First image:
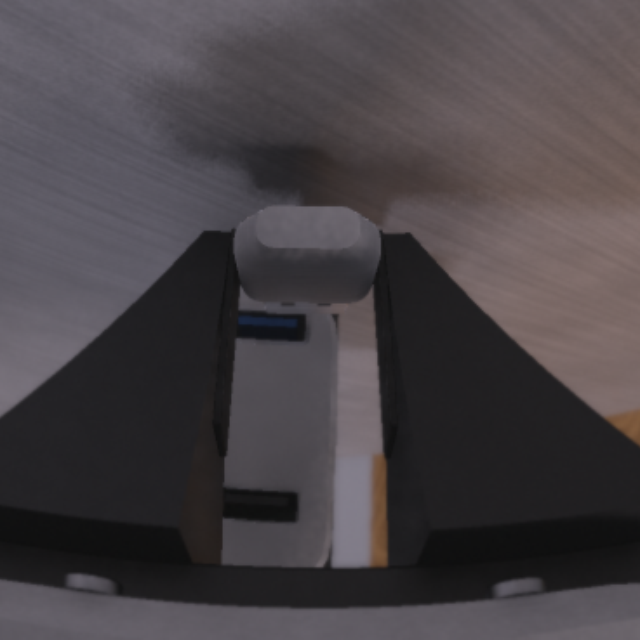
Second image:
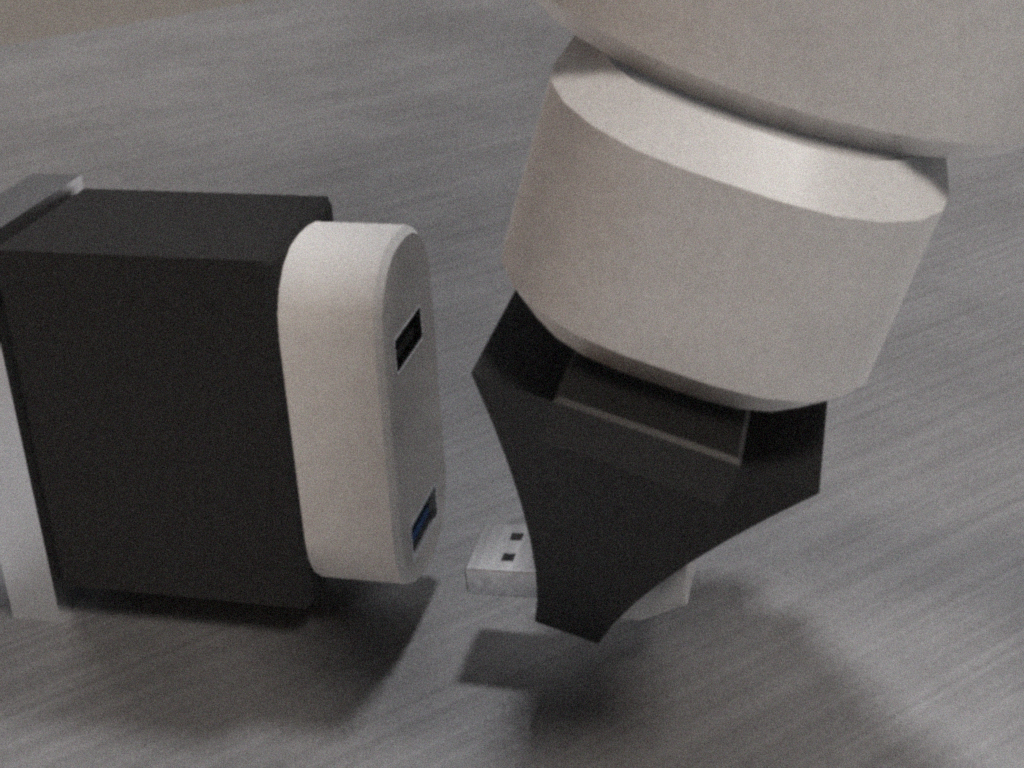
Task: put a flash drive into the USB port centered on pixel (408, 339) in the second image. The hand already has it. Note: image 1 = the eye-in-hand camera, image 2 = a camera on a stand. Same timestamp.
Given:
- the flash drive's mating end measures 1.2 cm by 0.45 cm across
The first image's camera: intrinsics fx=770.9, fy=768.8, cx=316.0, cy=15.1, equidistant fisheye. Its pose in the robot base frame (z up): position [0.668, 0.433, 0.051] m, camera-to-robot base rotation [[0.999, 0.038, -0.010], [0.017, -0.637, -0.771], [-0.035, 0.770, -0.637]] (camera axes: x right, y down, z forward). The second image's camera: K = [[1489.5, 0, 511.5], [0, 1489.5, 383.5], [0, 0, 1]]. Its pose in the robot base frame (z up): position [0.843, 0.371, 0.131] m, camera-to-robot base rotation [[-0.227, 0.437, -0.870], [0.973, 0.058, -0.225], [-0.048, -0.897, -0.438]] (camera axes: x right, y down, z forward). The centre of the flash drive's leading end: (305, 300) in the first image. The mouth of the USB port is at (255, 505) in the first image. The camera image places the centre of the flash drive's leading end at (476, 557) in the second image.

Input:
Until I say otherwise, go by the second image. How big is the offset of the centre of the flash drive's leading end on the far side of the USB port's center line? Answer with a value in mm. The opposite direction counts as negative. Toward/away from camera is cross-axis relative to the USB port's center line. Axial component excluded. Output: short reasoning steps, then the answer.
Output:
Tip at (476, 557), USB port at (408, 339)
Gap along the axis ≈ 9.5 mm
Pushed straight in, it lands at (413, 552)
Its miss has a component of 20.3 px away from the camera
Scale that way ≈ 2.0 px/mm
Offset = 20.3 / 2.0 = 10.2 mm
Answer: 10.2
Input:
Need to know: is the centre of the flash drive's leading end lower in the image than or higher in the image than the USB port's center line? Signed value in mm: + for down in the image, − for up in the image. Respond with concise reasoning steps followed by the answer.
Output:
Tip at (476, 557), USB port at (408, 339)
Gap along the axis ≈ 9.5 mm
Pushed straight in, it lands at (413, 552)
Its miss has a component of 212.3 px down in the image
Scale that way ≈ 6.96 px/mm
Offset = 212.3 / 6.96 = 30.5 mm
Answer: 30.5
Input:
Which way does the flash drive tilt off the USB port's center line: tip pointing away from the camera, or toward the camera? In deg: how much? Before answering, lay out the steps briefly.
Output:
If it were straight, the flash drive would be seen about 76° from end-on
It's seen about 75° from end-on
Its rear end leans 76 - 75 = 1° toward the camera, so its tip points away from the camera
Answer: away, 1°
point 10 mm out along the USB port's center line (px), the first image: (251, 501)
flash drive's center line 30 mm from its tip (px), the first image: (307, 230)
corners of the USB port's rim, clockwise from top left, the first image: (215, 486), (297, 492), (296, 522), (213, 517)
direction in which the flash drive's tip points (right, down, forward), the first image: [-0.02, 0.61, 0.80]
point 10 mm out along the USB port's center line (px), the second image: (477, 342)
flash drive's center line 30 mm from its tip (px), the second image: (682, 569)
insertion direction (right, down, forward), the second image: [-0.97, -0.06, 0.22]
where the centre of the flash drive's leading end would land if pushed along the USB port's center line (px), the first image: (305, 318)
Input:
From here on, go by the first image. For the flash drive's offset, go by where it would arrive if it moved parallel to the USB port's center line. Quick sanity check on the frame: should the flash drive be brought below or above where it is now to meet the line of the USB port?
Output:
Below
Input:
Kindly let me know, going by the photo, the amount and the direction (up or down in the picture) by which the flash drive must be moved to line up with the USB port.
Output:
Down, 31.3 mm
